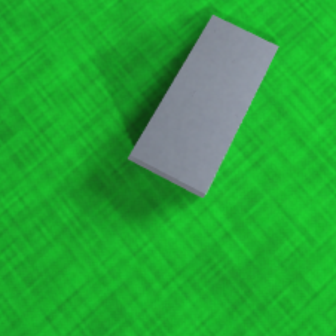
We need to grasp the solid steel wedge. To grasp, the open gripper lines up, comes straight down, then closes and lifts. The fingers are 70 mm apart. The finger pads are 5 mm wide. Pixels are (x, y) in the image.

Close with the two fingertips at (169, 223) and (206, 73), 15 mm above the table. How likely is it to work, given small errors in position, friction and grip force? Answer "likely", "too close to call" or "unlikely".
unlikely
